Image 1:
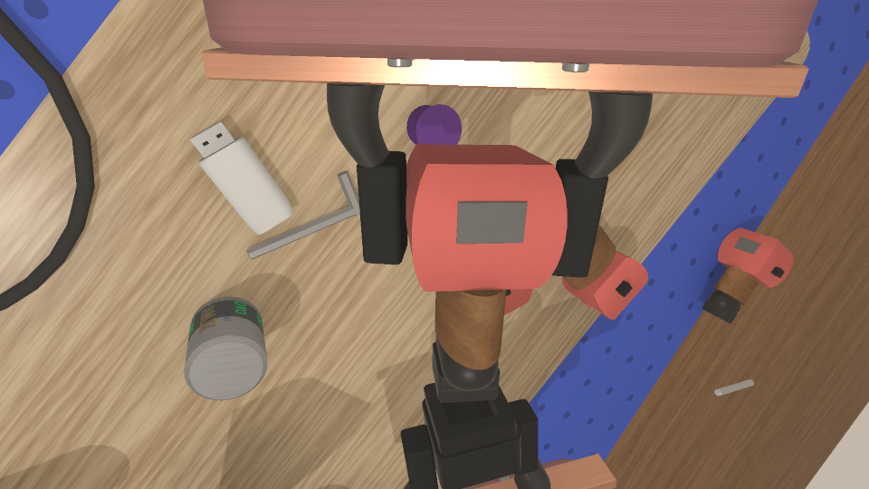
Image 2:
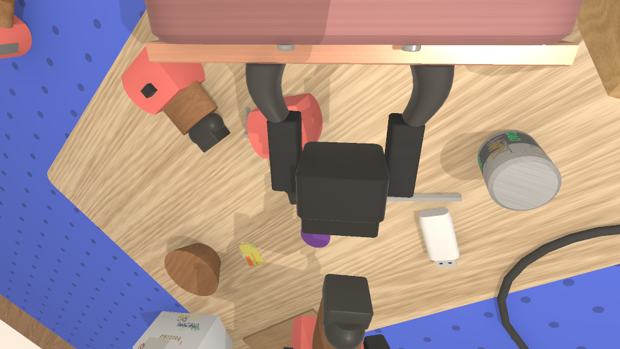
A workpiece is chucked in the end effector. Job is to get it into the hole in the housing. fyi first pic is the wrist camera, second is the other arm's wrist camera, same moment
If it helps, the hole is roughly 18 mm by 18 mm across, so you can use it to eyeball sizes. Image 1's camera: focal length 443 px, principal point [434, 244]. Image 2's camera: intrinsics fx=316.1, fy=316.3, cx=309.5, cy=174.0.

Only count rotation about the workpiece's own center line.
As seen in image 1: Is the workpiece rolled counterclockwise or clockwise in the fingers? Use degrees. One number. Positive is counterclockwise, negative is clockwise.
13
